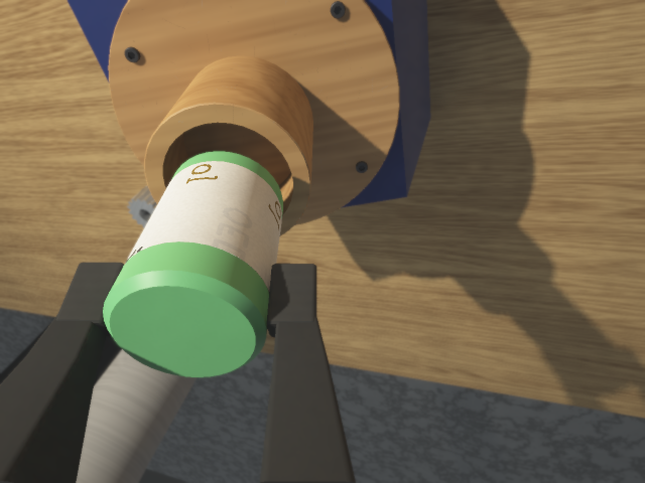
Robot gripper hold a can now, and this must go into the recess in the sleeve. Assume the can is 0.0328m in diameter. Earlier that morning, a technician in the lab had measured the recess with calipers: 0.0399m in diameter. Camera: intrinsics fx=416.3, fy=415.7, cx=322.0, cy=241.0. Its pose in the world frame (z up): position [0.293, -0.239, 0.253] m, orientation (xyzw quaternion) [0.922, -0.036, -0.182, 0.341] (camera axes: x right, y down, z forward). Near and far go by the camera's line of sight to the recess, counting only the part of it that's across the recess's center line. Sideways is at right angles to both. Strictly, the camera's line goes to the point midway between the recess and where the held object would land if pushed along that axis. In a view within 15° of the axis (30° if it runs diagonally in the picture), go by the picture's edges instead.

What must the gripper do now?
It's lined up and straight, so push it straight in.
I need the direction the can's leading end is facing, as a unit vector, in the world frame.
[-0.32, 0.00, -0.95]
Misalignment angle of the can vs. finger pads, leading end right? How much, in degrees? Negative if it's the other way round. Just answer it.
0
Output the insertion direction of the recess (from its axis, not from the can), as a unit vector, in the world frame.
[-0.32, 0.00, -0.95]
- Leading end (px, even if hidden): [228, 198]
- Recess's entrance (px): [228, 184]
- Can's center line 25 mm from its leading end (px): [211, 252]
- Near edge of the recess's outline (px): [247, 127]
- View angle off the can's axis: 35°
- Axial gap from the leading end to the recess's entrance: 6.9 mm
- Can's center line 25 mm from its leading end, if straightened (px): [211, 252]
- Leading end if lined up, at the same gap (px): [224, 196]
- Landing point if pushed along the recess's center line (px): [232, 186]
